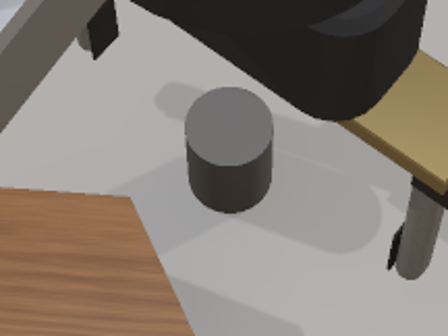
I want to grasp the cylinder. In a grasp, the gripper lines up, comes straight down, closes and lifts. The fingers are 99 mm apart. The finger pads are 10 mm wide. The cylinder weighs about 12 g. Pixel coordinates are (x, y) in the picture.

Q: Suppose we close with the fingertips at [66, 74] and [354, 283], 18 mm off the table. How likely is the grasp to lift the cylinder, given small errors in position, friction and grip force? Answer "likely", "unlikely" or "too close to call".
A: too close to call
